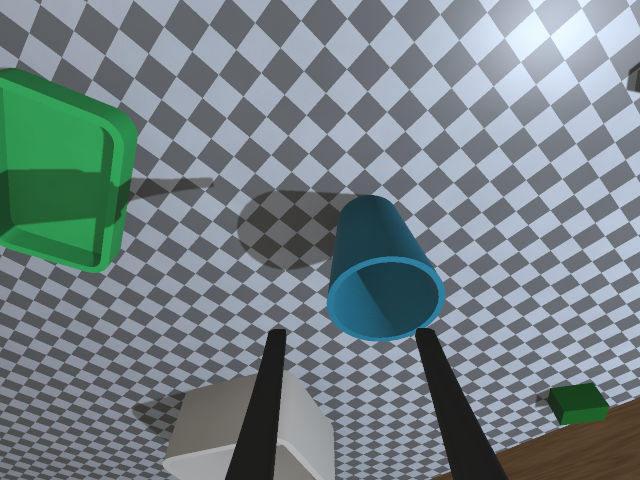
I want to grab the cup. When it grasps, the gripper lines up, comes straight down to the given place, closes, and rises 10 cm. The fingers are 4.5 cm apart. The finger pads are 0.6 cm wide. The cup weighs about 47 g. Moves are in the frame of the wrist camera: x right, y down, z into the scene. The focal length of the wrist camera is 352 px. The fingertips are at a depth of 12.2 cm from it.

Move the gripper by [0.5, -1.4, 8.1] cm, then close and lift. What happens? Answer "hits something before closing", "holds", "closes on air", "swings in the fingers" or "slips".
holds

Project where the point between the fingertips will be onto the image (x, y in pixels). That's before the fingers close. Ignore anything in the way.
[348, 270]

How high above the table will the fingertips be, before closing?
6.2 cm
